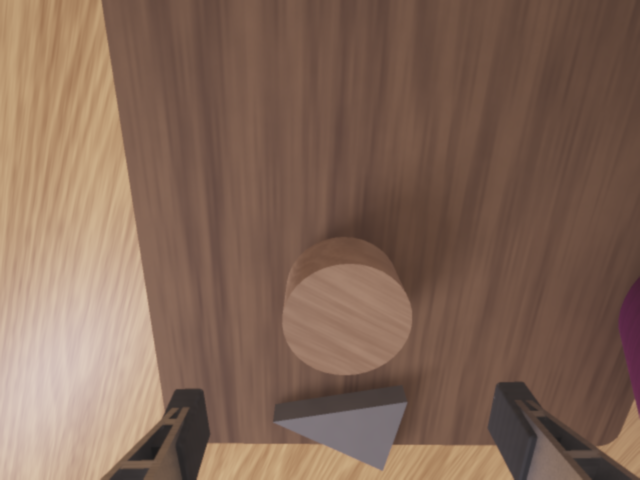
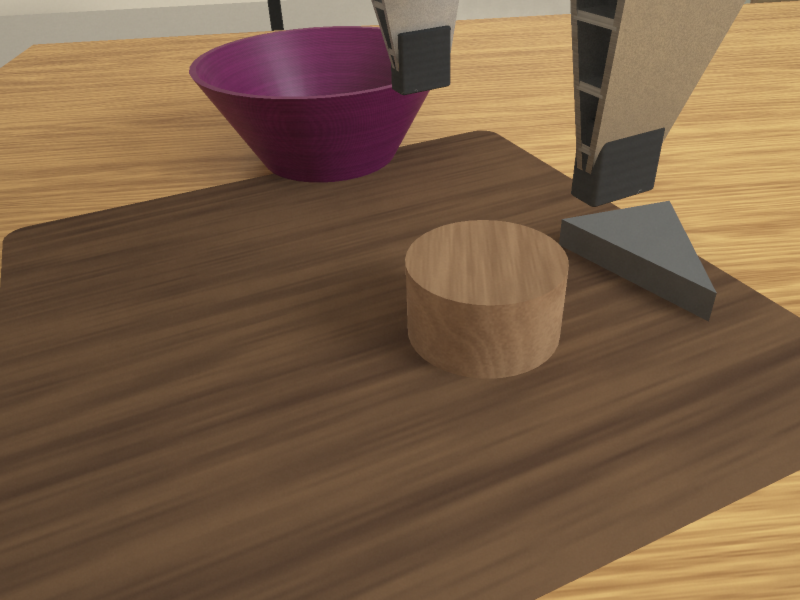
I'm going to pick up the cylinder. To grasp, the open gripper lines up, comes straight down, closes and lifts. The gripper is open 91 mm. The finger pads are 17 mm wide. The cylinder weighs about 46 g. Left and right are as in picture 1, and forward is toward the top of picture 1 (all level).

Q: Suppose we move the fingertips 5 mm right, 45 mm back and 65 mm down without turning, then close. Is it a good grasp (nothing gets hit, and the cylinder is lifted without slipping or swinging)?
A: No.

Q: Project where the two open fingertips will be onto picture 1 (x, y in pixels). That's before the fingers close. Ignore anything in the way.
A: [258, 379] and [432, 375]

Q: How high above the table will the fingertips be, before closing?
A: 13 mm
